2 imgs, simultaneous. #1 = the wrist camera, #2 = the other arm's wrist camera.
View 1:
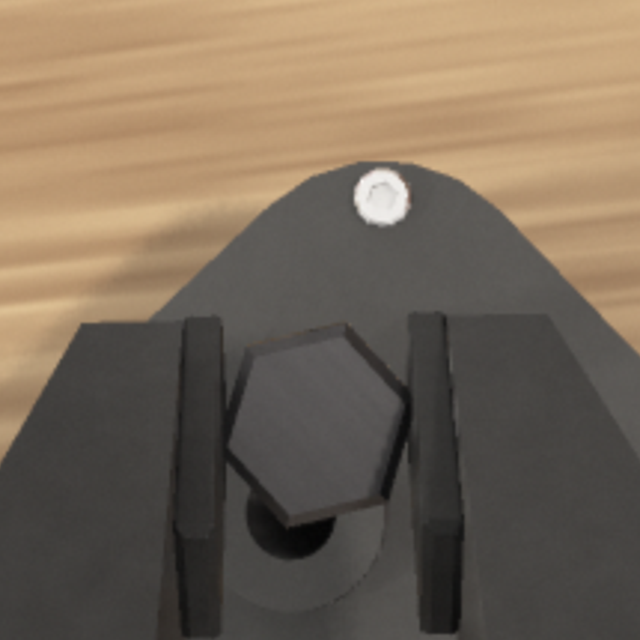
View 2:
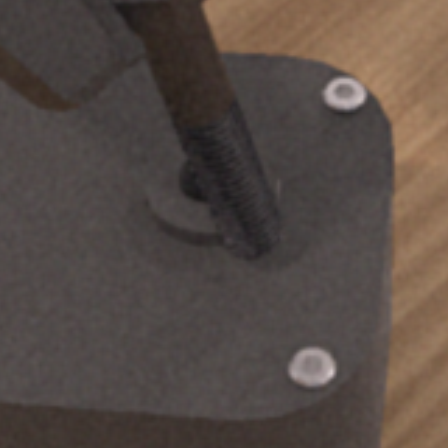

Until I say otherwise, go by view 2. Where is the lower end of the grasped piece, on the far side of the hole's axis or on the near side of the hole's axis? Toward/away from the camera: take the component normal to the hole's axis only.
Near side
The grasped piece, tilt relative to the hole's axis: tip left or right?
Right
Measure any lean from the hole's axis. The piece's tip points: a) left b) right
b
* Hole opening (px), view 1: [290, 512]
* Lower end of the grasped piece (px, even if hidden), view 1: [315, 382]
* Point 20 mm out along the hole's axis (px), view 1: [243, 514]
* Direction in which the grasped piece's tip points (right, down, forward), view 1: [0.00, 0.15, 0.99]
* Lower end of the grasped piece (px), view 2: [254, 235]
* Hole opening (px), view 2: [210, 177]
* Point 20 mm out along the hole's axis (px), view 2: [192, 33]
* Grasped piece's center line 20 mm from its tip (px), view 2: [199, 97]
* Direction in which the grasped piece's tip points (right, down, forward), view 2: [0.23, 0.51, 0.83]
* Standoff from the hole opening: 1.1 mm
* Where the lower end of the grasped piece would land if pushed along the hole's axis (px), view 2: [254, 242]
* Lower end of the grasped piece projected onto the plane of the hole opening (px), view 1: [317, 383]
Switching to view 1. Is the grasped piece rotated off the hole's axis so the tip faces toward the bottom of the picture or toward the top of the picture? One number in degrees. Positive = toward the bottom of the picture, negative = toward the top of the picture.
-6
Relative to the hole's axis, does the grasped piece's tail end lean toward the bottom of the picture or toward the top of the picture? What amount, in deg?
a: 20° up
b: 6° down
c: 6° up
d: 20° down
b
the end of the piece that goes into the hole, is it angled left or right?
left
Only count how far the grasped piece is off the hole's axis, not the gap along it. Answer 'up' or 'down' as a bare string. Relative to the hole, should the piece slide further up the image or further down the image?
down
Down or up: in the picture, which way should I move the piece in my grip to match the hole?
down
